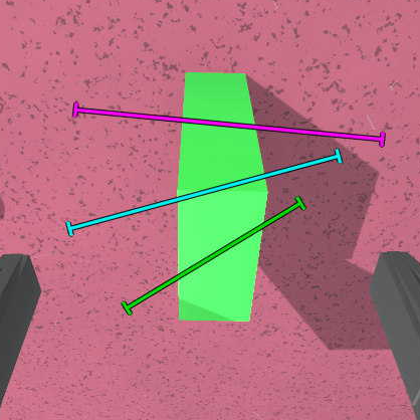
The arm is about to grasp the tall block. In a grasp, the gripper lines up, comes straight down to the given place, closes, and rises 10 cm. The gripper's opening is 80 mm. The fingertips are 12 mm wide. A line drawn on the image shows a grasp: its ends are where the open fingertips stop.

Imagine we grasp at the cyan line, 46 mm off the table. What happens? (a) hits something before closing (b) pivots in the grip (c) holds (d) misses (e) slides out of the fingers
c
